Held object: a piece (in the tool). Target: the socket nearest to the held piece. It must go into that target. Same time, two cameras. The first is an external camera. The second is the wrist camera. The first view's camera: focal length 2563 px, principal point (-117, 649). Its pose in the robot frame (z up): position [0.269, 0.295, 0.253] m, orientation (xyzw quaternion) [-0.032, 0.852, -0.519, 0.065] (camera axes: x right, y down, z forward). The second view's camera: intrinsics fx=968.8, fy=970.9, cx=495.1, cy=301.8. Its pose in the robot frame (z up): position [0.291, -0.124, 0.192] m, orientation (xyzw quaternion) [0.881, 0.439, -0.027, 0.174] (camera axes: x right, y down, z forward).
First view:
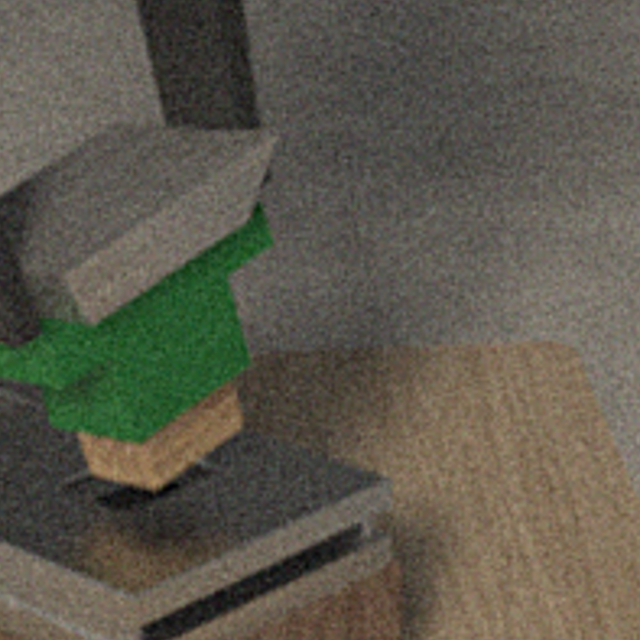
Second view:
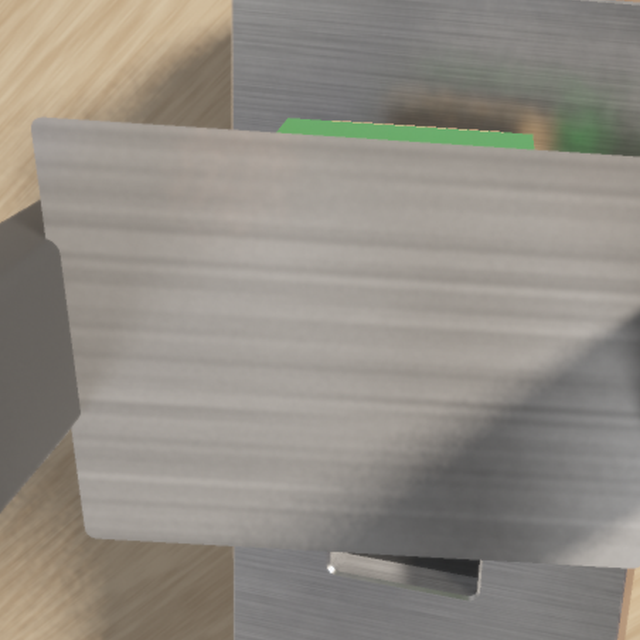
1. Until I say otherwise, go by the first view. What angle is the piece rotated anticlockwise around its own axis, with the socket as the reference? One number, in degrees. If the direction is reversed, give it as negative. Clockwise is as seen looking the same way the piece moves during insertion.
0
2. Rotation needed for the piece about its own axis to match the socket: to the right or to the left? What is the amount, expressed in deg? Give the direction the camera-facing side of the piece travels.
0°
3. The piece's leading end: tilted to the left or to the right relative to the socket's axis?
Right
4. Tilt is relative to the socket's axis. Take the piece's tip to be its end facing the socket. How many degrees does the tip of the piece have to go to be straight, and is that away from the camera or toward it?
3°, toward the camera
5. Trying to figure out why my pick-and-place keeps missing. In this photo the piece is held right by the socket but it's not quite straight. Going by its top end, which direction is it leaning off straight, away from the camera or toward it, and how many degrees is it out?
Toward the camera, 3°
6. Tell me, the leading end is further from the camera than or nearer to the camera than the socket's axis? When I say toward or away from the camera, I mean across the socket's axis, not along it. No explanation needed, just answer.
Nearer
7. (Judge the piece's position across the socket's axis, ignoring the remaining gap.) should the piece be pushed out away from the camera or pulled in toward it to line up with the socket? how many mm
pushed out away from the camera, 7 mm
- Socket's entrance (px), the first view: (138, 477)
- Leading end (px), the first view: (168, 451)
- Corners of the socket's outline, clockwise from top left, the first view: (54, 485), (151, 444), (222, 469), (124, 512)
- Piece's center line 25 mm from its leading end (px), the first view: (134, 338)
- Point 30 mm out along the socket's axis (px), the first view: (133, 336)
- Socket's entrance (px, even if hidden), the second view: (421, 236)
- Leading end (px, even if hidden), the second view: (415, 186)
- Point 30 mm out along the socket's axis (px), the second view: (358, 287)
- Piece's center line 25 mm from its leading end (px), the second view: (399, 249)
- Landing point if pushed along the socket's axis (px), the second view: (430, 177)
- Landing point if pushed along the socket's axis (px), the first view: (169, 491)
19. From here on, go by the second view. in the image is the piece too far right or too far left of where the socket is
too far right
